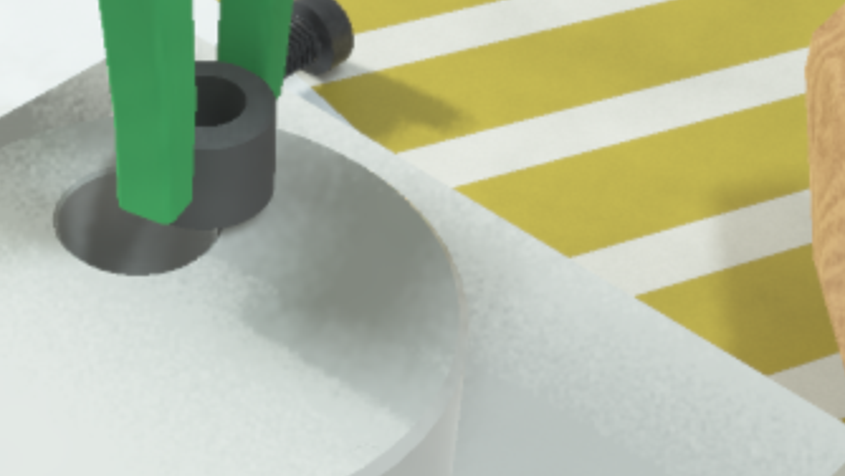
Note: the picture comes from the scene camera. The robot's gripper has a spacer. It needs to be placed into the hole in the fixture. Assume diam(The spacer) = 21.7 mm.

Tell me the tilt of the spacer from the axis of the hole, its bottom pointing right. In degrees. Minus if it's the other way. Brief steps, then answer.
Bottom at [204, 183]
10 mm back along its center line: [204, 132]
If it were straight, that would be at [206, 132]
The difference has a component of 1.3 px left
At about 6.57 px/mm, that's 1.3 / 6.57 = 0.2 mm
Its top leans asin(0.2 / 10) = 1° that way, so its bottom points right
Answer: 1
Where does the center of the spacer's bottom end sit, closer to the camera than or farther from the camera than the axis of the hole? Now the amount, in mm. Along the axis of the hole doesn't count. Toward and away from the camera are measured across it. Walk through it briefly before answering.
Bottom at [204, 183], hole at [138, 217]
Gap along the axis ≈ 1.9 mm
Pushed straight in, it lands at [204, 193]
Its miss has a component of 25.7 px farther from the camera
Scale that way ≈ 4.25 px/mm
Offset = 25.7 / 4.25 = 6.0 mm
Answer: 6.0 mm farther
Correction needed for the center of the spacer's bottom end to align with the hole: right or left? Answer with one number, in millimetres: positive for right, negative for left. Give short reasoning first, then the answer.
Bottom at [204, 183], hole at [138, 217]
Gap along the axis ≈ 1.9 mm
Pushed straight in, it lands at [204, 193]
Its miss has a component of 65.4 px right
Scale that way ≈ 6.5 px/mm
Offset = 65.4 / 6.5 = 10.1 mm
Answer: -10.1
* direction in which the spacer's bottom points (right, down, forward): [-0.02, 0.85, 0.53]
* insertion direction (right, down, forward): [-0.04, 0.85, 0.53]
